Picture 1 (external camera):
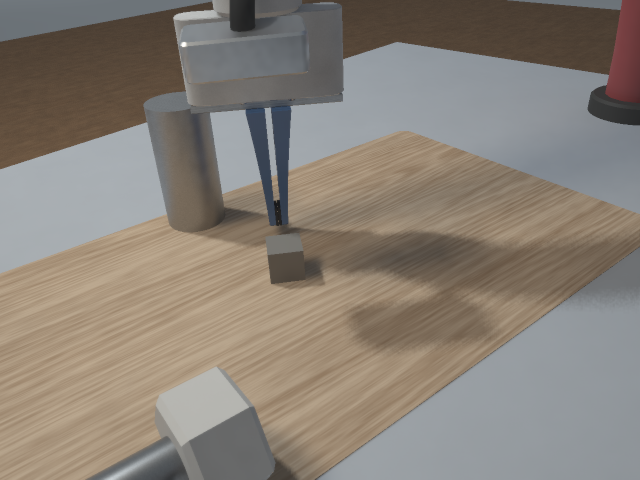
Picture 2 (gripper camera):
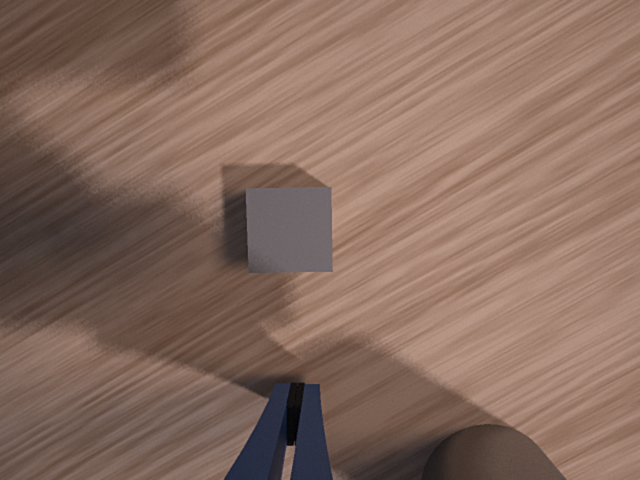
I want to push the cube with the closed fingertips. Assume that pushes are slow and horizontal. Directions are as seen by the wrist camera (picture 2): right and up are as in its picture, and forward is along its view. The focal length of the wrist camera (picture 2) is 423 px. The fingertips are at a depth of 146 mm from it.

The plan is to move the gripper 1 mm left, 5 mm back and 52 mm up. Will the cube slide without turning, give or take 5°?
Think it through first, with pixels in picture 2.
The push goes from [297, 400] to [294, 250].
In picture 2, it goes mostly up.
The center of mass is at [293, 227].
The push's line passes through the center of mass.
Pushing up, through the center of mass, slides it with almost no turn.
Answer: Yes

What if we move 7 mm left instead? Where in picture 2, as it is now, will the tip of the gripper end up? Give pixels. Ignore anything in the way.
[277, 400]
